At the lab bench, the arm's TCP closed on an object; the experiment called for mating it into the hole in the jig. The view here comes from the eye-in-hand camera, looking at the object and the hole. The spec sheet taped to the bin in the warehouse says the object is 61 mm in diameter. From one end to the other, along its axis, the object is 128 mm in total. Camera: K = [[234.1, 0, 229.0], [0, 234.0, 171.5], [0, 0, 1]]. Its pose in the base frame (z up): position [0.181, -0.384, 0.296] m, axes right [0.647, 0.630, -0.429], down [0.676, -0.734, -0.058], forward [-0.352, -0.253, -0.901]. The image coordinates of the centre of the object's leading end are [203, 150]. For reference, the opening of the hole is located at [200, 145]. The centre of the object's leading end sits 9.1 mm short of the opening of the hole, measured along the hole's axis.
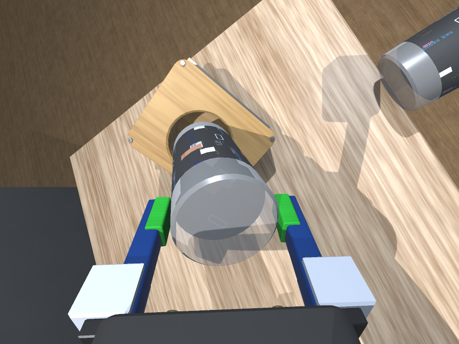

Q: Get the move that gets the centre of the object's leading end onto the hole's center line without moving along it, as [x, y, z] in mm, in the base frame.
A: [-4.4, 0.4, 3.2]
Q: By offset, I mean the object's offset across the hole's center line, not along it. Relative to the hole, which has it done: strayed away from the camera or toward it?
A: away
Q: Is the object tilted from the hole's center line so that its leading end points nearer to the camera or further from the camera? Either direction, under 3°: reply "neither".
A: neither
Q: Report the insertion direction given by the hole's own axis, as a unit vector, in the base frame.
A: [-0.59, 0.00, -0.81]
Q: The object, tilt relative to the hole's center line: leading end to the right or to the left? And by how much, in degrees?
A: Left, 10°
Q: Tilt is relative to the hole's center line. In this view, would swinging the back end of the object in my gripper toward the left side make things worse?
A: No
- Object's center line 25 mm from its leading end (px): [206, 159]
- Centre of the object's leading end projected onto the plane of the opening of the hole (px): [204, 148]
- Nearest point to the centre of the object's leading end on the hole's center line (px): [199, 147]
